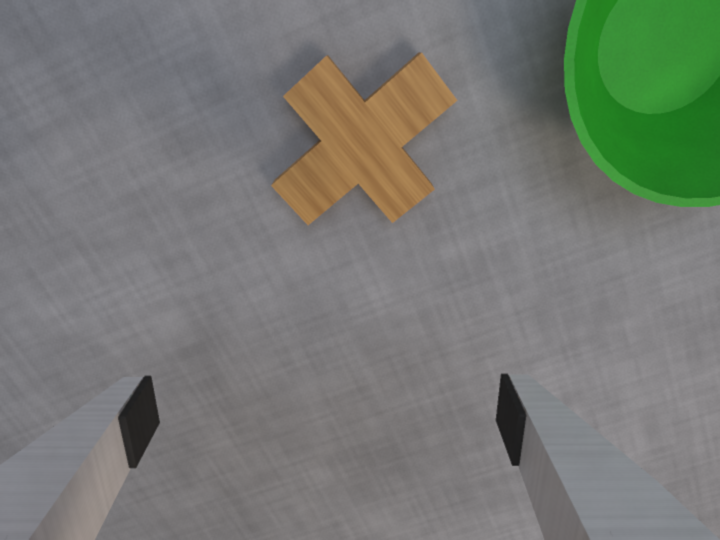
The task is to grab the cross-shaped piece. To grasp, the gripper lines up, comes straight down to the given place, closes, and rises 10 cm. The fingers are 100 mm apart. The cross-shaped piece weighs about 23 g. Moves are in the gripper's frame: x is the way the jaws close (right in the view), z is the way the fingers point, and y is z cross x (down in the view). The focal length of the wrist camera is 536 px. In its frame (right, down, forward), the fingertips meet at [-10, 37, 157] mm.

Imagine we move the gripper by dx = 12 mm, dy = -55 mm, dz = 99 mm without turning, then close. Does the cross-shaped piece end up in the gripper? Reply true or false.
false

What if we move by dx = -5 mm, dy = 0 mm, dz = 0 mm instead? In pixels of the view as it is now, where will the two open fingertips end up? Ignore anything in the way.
[138, 399] and [479, 396]

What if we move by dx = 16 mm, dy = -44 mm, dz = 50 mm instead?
[232, 205] and [520, 204]

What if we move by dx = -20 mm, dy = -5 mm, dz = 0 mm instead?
[85, 385] and [430, 383]

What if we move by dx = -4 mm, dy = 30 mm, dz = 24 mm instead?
[180, 427] and [461, 426]

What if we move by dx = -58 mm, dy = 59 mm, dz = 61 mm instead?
[94, 426] and [321, 424]

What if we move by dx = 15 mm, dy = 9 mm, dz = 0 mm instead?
[210, 424] and [544, 422]

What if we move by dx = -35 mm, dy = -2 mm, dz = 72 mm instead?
[131, 290] and [372, 289]

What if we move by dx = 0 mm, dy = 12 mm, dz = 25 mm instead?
[186, 384] and [477, 382]
